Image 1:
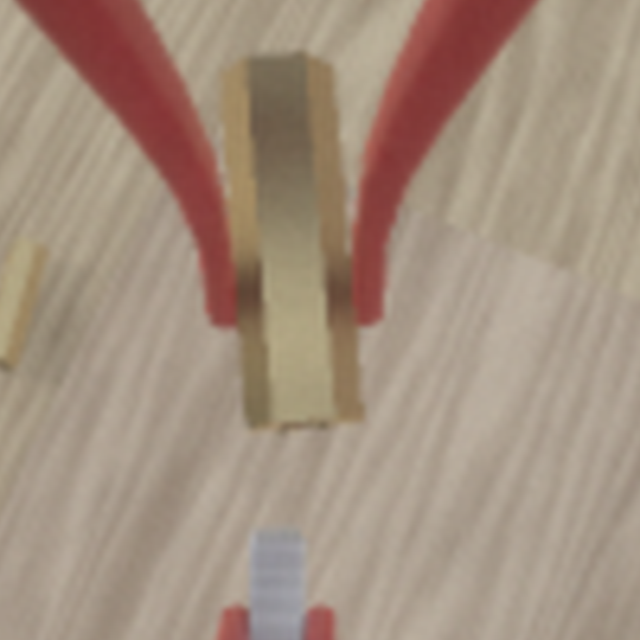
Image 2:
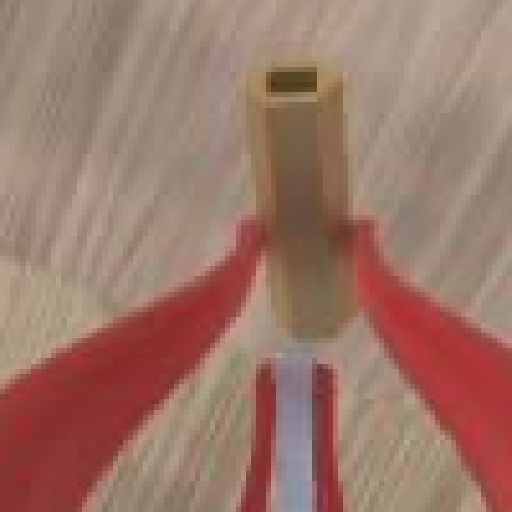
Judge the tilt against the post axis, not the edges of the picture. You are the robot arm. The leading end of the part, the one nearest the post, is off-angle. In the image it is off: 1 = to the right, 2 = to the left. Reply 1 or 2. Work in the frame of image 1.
1
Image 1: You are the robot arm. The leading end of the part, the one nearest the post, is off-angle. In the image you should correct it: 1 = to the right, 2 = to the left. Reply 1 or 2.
2
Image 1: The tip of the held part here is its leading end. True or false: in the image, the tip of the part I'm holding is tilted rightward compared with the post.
True
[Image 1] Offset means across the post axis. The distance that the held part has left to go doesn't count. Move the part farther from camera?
Yes
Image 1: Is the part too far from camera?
No
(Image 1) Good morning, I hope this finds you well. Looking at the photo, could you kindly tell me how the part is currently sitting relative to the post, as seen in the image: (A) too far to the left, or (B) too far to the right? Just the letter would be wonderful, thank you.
B
